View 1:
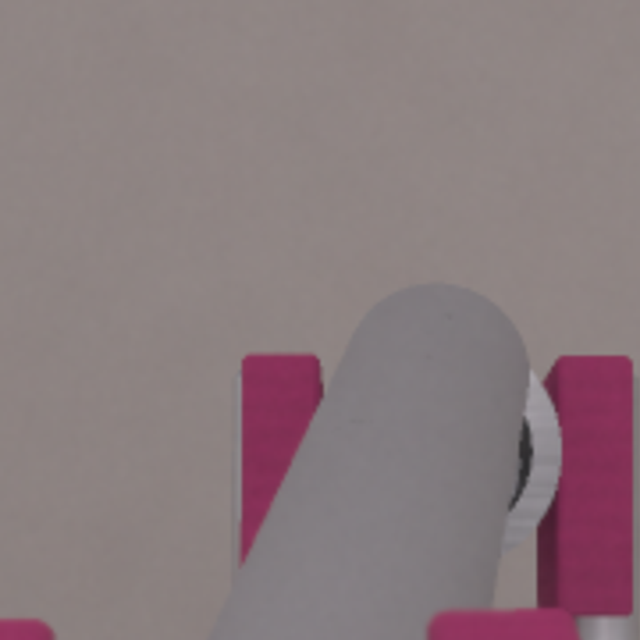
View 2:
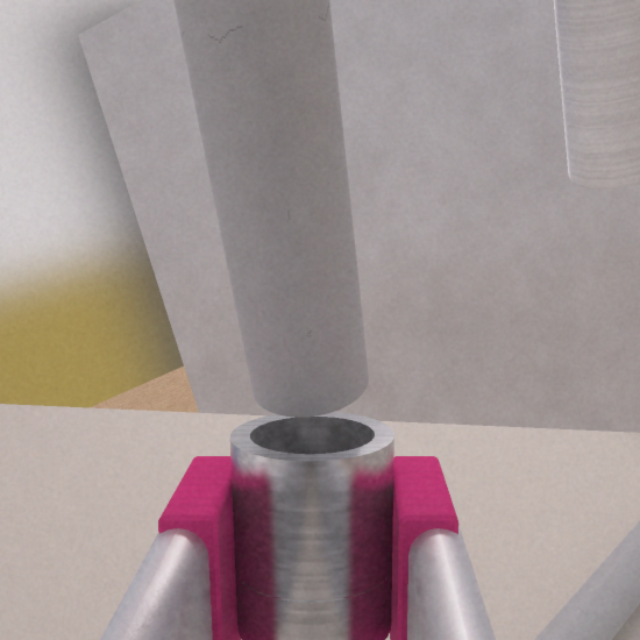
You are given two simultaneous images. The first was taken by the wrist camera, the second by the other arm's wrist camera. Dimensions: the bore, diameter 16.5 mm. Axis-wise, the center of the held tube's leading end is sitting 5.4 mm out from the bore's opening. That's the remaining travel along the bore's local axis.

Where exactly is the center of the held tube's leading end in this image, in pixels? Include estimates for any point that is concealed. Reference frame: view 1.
x=436, y=374
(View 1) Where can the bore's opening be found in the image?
x=439, y=450
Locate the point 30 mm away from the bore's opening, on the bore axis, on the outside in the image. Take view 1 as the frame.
x=451, y=424
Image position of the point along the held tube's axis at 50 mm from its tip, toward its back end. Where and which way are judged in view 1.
x=382, y=545
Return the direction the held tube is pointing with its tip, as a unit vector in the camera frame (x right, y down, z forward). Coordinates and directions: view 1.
[0.12, -0.27, 0.96]
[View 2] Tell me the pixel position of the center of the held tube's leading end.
x=310, y=382
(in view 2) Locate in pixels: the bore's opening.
x=312, y=434
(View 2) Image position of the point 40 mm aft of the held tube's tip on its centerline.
x=264, y=80
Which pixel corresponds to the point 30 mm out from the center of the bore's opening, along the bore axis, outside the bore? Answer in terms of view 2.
x=309, y=199
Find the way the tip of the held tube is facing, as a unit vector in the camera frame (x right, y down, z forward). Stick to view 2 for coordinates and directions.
[0.10, 0.81, 0.58]
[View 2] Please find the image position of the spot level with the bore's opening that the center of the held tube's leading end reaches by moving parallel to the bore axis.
x=311, y=420
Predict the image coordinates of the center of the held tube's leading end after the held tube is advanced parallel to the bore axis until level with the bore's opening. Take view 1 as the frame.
x=434, y=380
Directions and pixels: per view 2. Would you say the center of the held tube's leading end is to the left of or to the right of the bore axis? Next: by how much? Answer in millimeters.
0 mm
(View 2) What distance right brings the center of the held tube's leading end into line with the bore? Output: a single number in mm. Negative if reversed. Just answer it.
0
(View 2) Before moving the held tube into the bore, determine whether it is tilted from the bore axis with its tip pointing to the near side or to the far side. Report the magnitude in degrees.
far side, 18.8 degrees
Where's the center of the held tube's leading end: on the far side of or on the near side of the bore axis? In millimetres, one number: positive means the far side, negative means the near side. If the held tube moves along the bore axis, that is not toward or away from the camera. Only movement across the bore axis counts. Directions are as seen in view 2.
6
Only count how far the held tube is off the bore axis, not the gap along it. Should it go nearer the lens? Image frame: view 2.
Yes
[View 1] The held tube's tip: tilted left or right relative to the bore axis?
right
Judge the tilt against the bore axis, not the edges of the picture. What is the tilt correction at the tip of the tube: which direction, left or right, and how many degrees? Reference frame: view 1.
Left, 5.9°
